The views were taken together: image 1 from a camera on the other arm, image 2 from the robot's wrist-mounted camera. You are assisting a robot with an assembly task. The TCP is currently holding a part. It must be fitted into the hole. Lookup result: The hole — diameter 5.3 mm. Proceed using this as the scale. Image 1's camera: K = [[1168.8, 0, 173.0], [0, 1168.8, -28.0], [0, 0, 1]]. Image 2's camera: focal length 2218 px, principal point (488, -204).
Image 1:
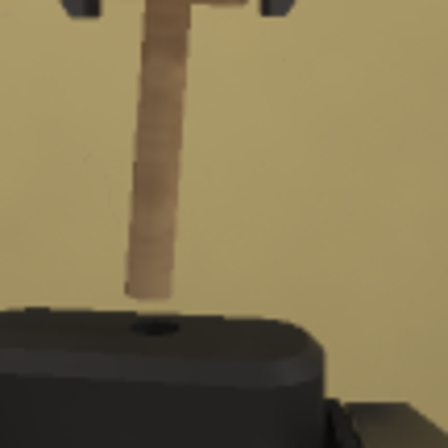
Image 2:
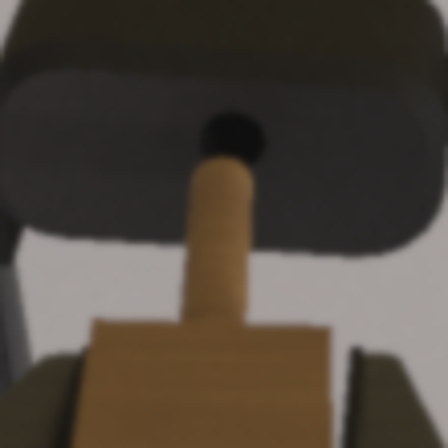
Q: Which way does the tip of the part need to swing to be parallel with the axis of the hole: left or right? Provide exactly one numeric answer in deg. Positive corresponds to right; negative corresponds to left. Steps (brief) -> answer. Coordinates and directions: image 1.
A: Tip at (148, 294)
20 mm back along its center line: (161, 94)
If it were straight, that would be at (149, 93)
The difference has a component of 12.1 px right
At about 10.01 px/mm, that's 12.1 / 10.01 = 1.2 mm
Its tail end leans asin(1.2 / 20) = 3° that way, so its tip points left
Final answer: +3
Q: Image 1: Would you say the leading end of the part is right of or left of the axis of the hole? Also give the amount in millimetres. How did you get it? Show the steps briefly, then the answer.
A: Tip at (148, 294), hole at (154, 327)
Gap along the axis ≈ 3.7 mm
Pushed straight in, it lands at (147, 332)
Its miss has a component of 6.8 px left
Scale that way ≈ 9.97 px/mm
Offset = 6.8 / 9.97 = 0.7 mm
Final answer: Left, 0.7 mm
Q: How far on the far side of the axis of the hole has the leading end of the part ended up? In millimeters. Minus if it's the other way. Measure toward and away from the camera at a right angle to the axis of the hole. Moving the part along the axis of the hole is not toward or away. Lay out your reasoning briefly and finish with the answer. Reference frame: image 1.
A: Image 1: tip at (148, 294), hole at (154, 327)
Image 2: tip at (221, 184), hole at (232, 141)
Let g be the gap along the axis, d the offset away from image 1's camera, and s the offset to the right in image 1
s ≈ -0.7 mm
In image 1 it looks 3.1 mm out along the axis: 0.96 g + 0.27 d = 3.1
In image 2 it looks 3.3 mm out along the axis: 0.5 g - 0.84 d - 0.23 s = 3.3
Solving: g = 3.7 mm, d = -1.6 mm
Final answer: -1.6
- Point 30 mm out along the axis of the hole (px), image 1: (157, 30)
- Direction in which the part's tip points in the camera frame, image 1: [-0.07, 1.00, -0.01]
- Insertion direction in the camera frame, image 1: [-0.01, 1.00, -0.02]
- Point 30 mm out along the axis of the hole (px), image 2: (192, 369)
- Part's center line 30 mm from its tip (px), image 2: (206, 423)
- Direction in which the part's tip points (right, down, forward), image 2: [-0.08, -0.35, 0.93]
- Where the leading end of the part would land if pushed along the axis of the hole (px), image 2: (225, 160)
